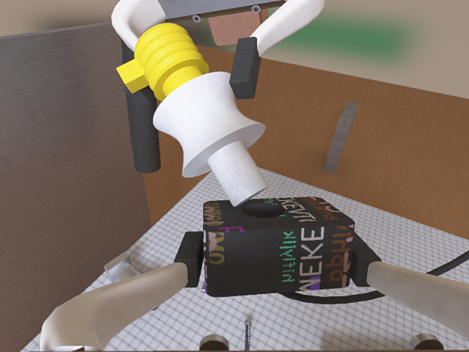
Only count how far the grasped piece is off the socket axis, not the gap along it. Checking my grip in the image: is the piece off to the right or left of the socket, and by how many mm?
Left, 4.2 mm

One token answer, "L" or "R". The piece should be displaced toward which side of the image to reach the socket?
R

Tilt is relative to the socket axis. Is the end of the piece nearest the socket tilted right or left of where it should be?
right

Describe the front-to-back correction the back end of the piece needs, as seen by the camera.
Leaning toward the camera

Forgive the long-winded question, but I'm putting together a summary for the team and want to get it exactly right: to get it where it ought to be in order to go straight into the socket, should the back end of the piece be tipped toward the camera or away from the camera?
Toward

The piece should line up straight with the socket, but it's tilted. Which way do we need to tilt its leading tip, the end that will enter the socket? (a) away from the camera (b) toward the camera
a
